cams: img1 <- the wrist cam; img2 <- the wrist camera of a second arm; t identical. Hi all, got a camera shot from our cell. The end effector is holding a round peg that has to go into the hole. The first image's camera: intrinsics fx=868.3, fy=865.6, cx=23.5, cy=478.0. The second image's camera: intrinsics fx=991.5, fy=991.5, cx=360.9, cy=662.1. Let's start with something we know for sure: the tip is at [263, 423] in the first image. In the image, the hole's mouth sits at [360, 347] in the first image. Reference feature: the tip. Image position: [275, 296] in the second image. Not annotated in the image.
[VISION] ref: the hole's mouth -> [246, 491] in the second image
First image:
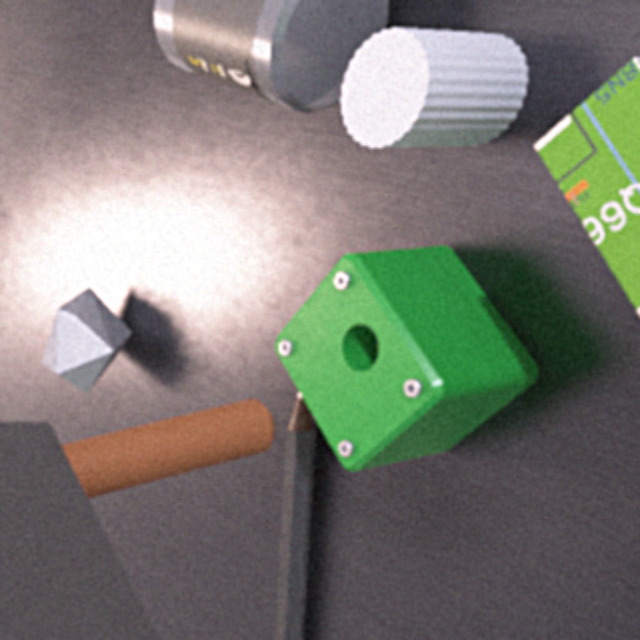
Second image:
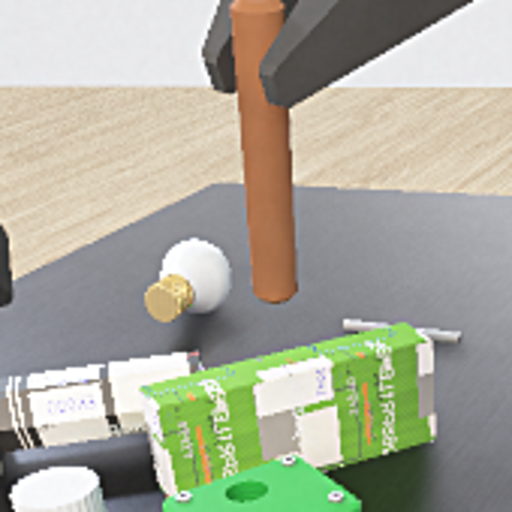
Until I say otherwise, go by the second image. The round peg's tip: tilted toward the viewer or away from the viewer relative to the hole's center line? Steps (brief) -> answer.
If it were straight, the round peg would be seen about 72° from end-on
It's seen about 64° from end-on
Its rear end leans 72 - 64 = 8° toward the viewer, so its tip points away from the viewer
Answer: Away
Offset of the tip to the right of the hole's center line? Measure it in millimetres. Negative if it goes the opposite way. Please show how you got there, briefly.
Tip at [275, 296], hole at [246, 491]
Gap along the axis ≈ 45.1 mm
Pushed straight in, it lands at [295, 460]
Its miss has a component of 52.9 px to the right
Scale that way ≈ 3.69 px/mm
Offset = 52.9 / 3.69 = 14.3 mm
Answer: 14.3
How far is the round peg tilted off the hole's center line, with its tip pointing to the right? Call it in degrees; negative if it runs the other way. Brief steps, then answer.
Tip at [275, 296]
50 mm back along its center line: [261, 71]
If it were straight, that would be at [247, 65]
The difference has a component of 12.2 px to the right
At about 4.64 px/mm, that's 12.2 / 4.64 = 2.6 mm
Its rear end leans asin(2.6 / 50) = 3° that way, so its tip points to the left
Answer: -3
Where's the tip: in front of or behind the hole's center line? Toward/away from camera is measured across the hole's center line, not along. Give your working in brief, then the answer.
The second image: tip at [275, 296], hole at [246, 491]
The first image: tip at [263, 423], hole at [360, 347]
Let g be the gap along the axis, d the offset away from the second image's camera, and s the offset to the right in the second image
s ≈ 14.4 mm
In the second image it looks 46.3 mm out along the axis: 0.88 g + 0.47 d - 0.01 s = 46.3
In the first image it looks 19.5 mm out along the axis: 0.69 g - 0.72 d - 0.1 s = 19.5
Solving: g = 45.2 mm, d = 14.2 mm
Answer: Behind
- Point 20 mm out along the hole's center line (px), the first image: [295, 357]
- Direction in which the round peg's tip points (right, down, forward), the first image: [0.93, -0.23, 0.29]
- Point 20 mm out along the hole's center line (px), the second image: [235, 421]
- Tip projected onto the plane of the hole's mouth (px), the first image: [422, 394]
